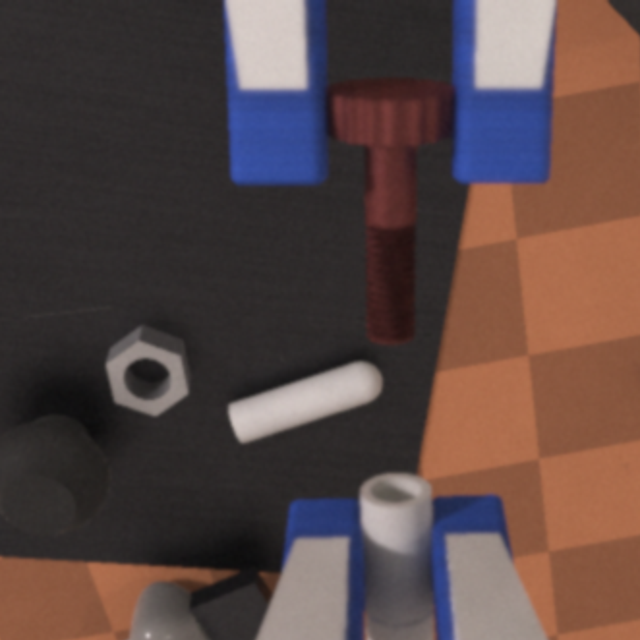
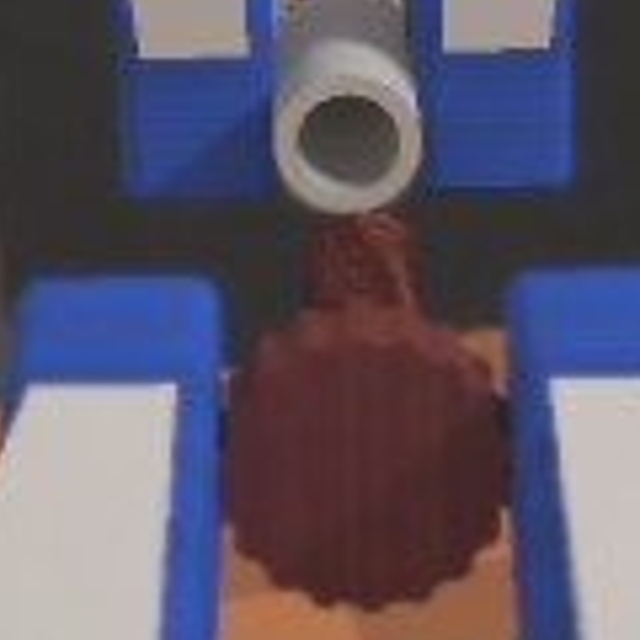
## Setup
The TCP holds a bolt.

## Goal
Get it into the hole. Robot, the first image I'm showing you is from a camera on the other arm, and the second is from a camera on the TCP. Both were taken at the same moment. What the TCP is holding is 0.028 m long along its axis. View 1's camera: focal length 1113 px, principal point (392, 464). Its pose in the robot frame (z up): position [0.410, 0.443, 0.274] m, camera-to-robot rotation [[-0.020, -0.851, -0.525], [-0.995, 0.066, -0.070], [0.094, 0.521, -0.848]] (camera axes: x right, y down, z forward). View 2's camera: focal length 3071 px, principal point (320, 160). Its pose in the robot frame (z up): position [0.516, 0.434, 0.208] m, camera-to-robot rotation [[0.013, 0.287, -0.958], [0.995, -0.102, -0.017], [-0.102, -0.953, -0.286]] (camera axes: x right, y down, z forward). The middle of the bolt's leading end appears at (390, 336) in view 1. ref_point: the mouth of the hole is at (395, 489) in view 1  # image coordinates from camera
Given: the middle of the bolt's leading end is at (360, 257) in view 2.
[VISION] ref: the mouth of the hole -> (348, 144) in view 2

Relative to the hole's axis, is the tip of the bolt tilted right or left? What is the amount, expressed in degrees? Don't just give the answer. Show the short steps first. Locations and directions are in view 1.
Tip at (390, 336)
20 mm back along its center line: (390, 167)
If it were straight, that would be at (385, 166)
The difference has a component of 4.8 px right
At about 9.0 px/mm, that's 4.8 / 9.0 = 0.5 mm
Its back end leans asin(0.5 / 20) = 1° that way, so its tip points left
Answer: 1° left
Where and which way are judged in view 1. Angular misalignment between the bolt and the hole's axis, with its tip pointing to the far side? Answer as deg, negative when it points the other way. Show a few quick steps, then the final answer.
If it were straight, the bolt would be seen about 69° from end-on
It's seen about 68° from end-on
Its back end leans 69 - 68 = 1° to the near side, so its tip points to the far side
Answer: +1
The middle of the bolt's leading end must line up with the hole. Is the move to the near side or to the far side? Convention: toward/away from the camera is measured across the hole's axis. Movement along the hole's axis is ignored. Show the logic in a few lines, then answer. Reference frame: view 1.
View 1: tip at (390, 336), hole at (395, 489)
View 2: tip at (360, 257), hole at (348, 144)
Let g be the gap along the axis, d the offset away from view 1's camera, and s the offset to the right in view 1
s ≈ -0.1 mm
In view 1 it looks 18.4 mm out along the axis: 0.88 g + 0.48 d = 18.4
In view 2 it looks 6.3 mm out along the axis: 0.35 g + 0.93 d - 0.06 s = 6.3
Solving: g = 21.7 mm, d = -1.4 mm
Answer: Far side
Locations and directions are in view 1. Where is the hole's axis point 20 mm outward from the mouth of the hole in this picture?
(391, 345)
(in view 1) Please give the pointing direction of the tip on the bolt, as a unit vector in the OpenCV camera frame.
[0.00, 0.88, 0.48]
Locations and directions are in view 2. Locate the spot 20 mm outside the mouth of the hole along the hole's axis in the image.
(358, 269)
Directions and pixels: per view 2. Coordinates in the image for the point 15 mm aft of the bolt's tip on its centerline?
(362, 364)
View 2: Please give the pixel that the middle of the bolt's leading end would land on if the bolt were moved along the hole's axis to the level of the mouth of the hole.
(349, 122)
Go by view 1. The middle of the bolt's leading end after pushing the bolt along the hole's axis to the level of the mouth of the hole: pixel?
(395, 495)
